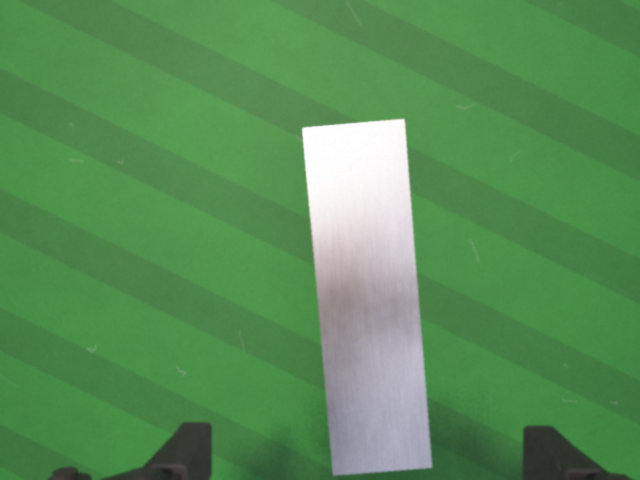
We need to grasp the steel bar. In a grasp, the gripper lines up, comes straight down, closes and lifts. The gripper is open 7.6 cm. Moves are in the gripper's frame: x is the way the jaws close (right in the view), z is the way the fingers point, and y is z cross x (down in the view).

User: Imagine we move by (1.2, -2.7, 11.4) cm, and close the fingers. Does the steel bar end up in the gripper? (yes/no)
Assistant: yes
